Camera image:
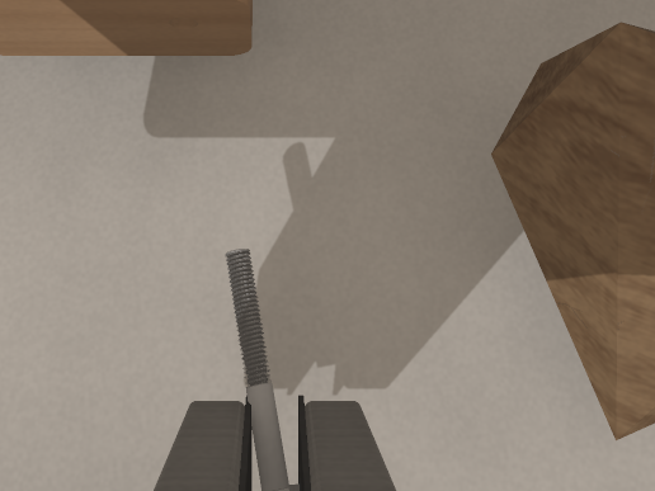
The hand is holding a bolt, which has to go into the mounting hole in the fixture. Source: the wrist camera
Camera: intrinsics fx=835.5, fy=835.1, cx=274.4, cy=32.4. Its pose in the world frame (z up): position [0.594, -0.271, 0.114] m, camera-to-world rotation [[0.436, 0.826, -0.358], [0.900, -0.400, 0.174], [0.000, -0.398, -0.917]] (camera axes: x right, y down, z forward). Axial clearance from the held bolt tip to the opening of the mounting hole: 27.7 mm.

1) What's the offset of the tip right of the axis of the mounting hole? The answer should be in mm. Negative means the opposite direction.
+7

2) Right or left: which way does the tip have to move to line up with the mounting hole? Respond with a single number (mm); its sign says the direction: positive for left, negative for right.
+7

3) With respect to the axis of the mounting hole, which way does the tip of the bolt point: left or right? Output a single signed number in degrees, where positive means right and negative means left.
-10

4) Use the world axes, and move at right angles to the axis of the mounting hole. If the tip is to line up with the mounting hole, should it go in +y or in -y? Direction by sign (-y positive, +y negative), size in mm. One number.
+6

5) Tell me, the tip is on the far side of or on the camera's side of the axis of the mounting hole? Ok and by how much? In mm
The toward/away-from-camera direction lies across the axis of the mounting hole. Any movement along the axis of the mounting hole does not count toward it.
far side, 2 mm

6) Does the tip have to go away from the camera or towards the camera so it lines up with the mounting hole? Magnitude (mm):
towards, 2 mm

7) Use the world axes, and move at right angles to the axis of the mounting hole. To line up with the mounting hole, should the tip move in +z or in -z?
+z

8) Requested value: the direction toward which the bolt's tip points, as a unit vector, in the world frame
[-0.96, 0.27, -0.03]

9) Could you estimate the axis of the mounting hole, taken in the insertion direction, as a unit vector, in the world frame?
[-0.90, 0.44, 0.00]

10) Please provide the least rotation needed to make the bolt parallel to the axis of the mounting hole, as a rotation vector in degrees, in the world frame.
[1, 2, -10]

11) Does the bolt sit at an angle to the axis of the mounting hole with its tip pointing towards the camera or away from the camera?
away
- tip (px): (237, 251)
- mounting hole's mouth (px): (183, 23)
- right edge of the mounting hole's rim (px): (197, 23)
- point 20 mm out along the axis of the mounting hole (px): (176, 180)
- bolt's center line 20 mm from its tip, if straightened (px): (234, 444)
